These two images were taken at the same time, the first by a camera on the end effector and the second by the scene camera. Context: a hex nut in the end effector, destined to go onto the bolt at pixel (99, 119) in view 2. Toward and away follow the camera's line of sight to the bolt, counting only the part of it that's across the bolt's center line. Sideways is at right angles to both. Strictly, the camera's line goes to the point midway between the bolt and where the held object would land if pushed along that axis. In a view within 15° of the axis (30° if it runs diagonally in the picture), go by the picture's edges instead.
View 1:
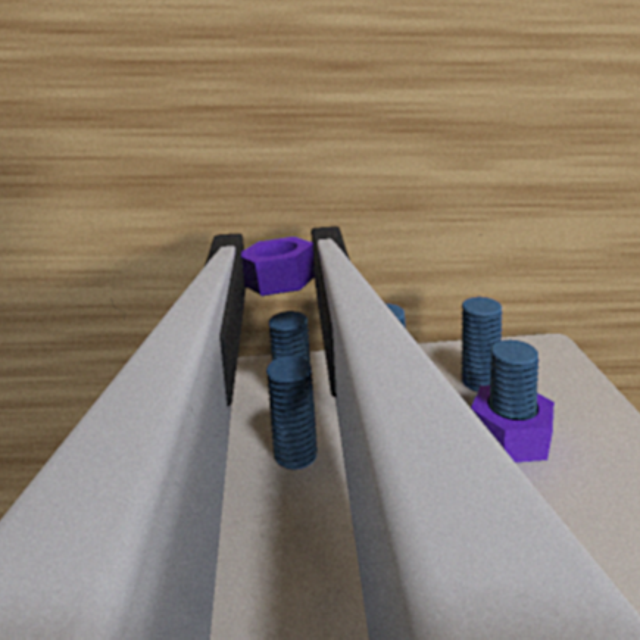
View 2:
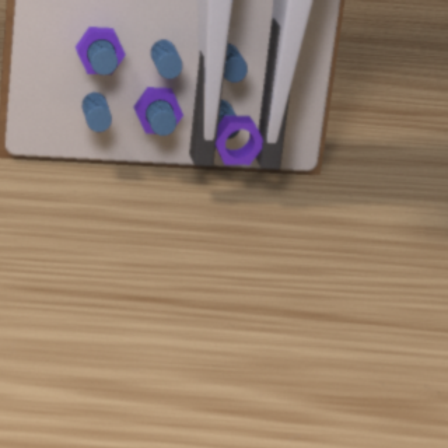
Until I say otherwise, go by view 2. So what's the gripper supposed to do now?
Swing the hex nut's rear end 3° left and 5° toward the camera, pivoting on its leading end. Move the hex nut 34.6 mm left and 19.0 mm toward the camera. Then slide it straight on.
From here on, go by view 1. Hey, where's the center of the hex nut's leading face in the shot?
(281, 281)
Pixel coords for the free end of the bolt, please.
(481, 304)
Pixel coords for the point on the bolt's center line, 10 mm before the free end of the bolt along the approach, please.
(482, 257)
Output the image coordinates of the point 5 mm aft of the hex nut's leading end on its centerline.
(277, 257)
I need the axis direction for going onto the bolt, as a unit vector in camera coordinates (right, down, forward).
[0.06, 0.96, 0.26]
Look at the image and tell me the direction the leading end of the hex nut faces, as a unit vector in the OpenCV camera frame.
[0.14, 0.97, 0.21]
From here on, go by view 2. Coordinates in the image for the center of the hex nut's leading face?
(234, 135)
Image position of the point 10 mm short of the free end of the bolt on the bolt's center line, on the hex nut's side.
(102, 129)
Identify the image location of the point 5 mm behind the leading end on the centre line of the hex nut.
(238, 141)
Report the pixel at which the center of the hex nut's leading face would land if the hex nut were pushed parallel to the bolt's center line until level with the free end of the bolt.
(230, 128)
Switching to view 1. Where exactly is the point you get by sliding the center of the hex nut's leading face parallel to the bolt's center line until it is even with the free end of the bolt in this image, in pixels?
(283, 318)
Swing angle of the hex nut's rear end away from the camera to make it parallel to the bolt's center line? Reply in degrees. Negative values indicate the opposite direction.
-3
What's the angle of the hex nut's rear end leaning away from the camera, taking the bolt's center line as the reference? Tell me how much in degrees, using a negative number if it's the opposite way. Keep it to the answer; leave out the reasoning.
3
